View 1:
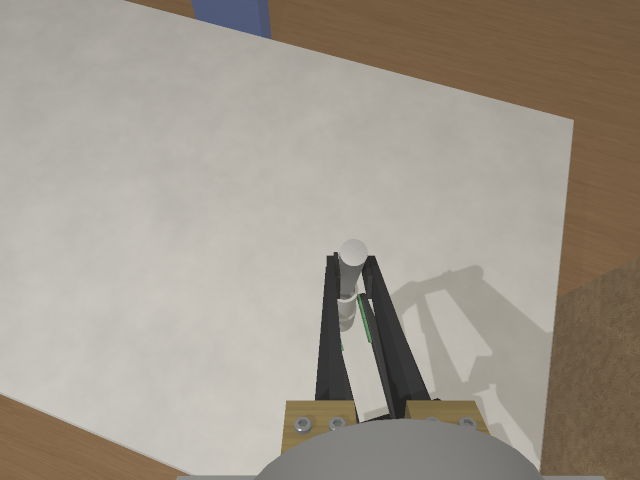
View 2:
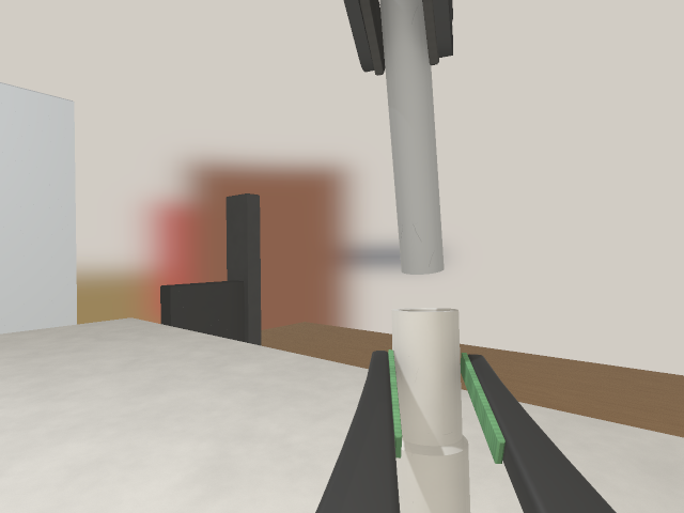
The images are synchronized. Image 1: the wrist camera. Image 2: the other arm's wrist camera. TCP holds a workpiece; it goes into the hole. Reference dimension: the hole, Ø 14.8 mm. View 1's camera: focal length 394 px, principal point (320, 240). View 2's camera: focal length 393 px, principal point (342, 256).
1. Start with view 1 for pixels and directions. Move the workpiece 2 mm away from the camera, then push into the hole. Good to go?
Not yet. Tilt the workpiece's tail end 13.1° away from the camera, pivoting on its tip. Then make that move, and guide it straight in.
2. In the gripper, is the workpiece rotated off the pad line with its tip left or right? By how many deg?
right, 1.1°
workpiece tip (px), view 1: (345, 285)
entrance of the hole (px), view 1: (344, 288)
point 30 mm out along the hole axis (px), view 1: (346, 270)
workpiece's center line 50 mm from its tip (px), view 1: (349, 269)
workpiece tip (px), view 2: (422, 270)
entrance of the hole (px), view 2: (424, 309)
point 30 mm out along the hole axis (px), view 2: (422, 208)
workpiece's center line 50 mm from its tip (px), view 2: (409, 89)
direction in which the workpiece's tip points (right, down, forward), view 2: [0.10, 0.98, 0.14]
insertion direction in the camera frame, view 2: [0.01, 1.00, -0.07]
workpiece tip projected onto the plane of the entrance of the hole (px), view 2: (423, 310)
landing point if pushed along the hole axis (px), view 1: (344, 292)
